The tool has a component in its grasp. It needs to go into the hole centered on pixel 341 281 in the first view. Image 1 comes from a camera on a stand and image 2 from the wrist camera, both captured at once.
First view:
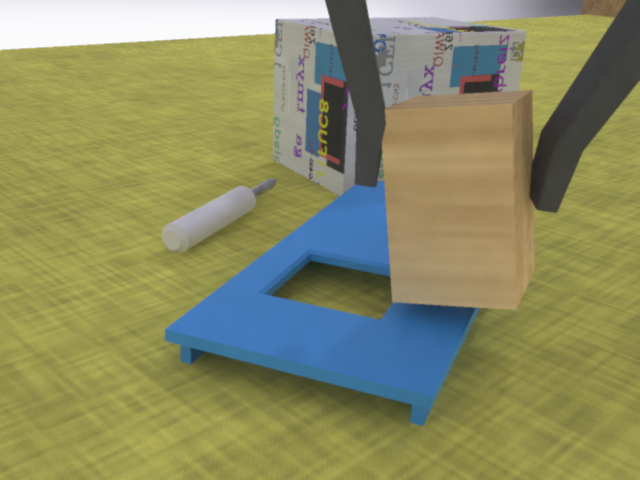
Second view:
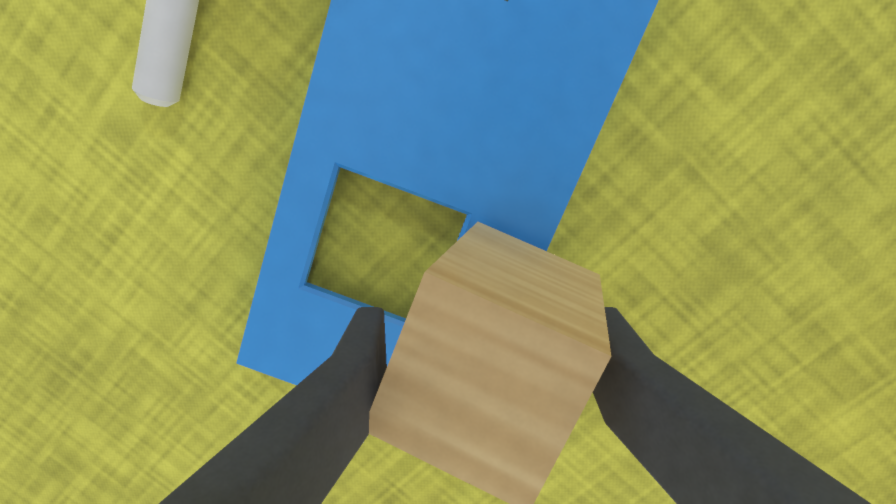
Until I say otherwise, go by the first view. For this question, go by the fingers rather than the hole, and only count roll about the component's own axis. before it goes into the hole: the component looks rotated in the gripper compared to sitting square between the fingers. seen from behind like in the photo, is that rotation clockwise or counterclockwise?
clockwise

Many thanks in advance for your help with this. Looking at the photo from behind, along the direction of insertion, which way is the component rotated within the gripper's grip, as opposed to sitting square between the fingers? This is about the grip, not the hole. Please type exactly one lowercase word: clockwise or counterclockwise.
clockwise

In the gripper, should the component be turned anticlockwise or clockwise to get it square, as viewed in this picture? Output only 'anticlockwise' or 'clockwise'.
anticlockwise

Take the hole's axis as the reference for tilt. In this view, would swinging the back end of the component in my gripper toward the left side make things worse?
Yes

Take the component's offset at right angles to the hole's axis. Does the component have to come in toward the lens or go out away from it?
out

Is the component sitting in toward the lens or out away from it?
in

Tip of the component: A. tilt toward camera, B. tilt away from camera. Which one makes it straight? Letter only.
B

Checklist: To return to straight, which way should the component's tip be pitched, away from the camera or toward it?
The tip should be pitched 5° away from the camera.

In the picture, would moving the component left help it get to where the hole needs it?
Yes
